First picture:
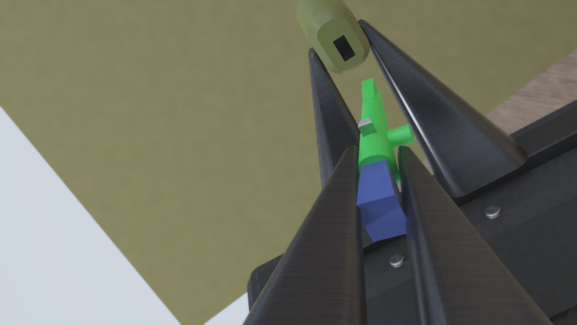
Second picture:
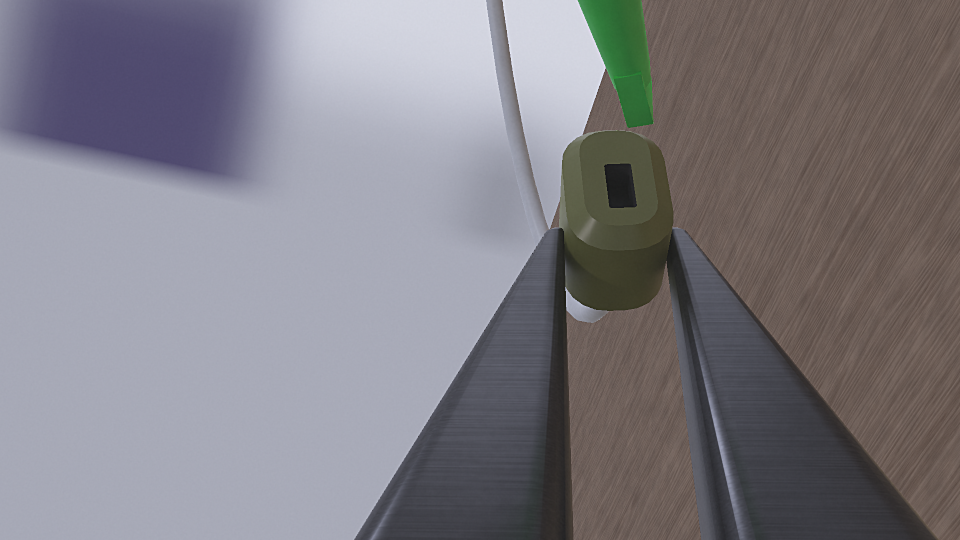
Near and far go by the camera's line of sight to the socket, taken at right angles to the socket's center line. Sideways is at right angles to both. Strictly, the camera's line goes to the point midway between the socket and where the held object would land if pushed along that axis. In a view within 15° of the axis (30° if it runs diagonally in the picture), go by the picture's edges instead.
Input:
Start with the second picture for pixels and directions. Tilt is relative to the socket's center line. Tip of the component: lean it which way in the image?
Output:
Left
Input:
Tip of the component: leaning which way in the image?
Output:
Right
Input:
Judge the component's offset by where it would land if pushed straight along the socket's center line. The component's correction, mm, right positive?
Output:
-1.2 mm
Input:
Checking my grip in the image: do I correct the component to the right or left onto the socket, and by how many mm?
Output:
Left, 1.2 mm
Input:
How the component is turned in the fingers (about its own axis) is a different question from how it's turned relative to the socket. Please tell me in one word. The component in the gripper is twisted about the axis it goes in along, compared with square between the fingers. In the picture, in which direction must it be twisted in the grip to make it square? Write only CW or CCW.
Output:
CW
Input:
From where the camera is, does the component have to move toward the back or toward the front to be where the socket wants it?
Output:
back
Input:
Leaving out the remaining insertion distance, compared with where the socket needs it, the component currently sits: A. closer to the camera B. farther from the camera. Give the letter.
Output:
A
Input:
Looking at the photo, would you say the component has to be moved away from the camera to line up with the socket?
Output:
Yes
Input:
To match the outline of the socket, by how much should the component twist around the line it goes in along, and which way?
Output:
Anticlockwise, 5°.
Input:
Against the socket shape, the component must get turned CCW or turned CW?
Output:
CCW
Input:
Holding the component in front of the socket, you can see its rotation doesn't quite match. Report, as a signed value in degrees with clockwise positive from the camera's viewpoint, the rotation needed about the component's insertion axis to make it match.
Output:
-5 degrees
